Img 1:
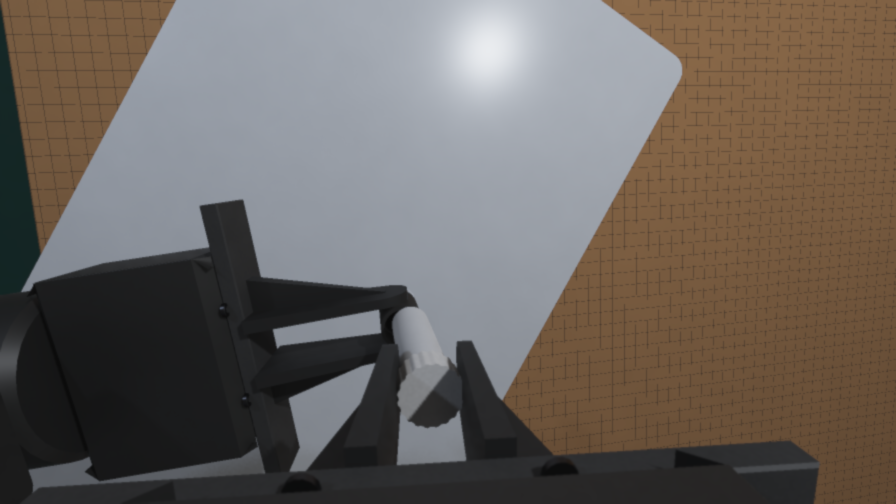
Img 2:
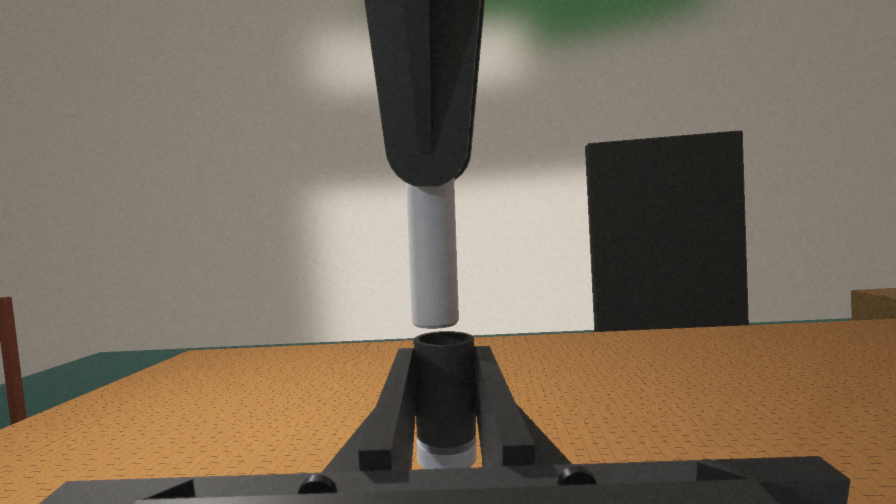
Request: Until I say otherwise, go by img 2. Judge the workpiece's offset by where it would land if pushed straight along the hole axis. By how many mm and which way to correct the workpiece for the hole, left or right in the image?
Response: 2.1 mm right

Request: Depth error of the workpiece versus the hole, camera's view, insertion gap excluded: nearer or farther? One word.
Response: farther
